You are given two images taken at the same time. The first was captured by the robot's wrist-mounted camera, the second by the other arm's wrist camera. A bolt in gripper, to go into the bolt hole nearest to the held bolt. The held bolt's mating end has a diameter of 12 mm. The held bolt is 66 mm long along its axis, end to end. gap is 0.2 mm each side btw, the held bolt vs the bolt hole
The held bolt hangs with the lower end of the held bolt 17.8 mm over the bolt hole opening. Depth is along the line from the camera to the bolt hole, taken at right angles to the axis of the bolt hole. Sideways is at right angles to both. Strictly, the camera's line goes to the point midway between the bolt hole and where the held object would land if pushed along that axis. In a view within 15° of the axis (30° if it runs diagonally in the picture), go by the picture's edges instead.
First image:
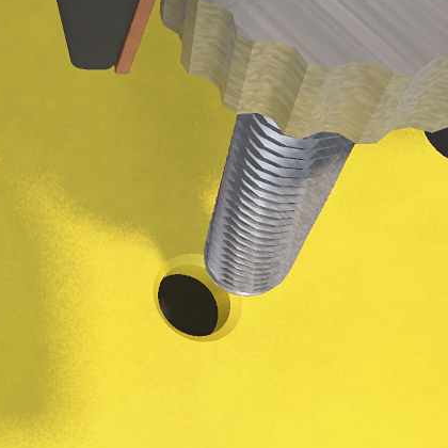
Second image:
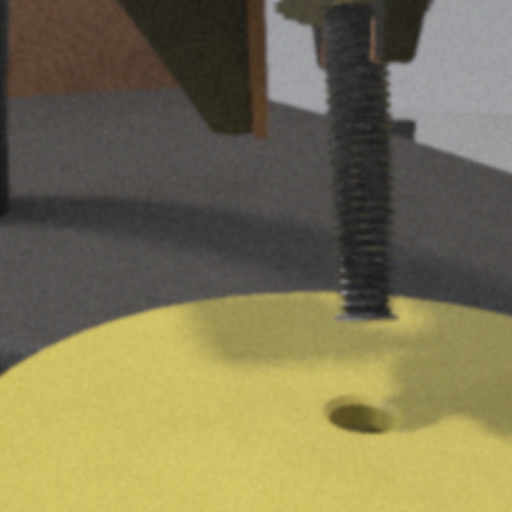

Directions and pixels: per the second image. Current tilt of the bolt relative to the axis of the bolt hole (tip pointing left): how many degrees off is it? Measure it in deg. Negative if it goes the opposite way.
-8
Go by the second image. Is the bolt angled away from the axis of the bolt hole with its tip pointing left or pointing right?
Right
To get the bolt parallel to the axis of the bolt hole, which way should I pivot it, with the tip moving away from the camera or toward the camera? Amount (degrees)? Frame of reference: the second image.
19° away
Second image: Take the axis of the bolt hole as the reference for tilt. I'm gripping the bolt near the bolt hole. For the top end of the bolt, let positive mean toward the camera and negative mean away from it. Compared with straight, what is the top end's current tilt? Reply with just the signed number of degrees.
-19
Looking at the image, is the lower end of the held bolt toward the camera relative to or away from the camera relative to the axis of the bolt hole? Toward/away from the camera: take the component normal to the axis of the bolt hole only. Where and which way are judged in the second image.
Away
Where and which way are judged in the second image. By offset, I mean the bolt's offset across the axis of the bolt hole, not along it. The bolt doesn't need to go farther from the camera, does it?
No, it doesn't.
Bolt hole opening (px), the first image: [198, 297]
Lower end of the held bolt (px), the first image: [246, 258]
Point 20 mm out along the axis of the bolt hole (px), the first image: [262, 247]
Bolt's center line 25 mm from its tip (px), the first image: [277, 174]
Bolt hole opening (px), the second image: [363, 413]
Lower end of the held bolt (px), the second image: [366, 320]
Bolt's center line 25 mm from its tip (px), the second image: [361, 178]
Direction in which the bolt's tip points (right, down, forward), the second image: [0.03, 0.99, 0.15]
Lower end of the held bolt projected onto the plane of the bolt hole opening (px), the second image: [356, 410]
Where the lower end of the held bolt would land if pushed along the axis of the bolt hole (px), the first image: [191, 301]
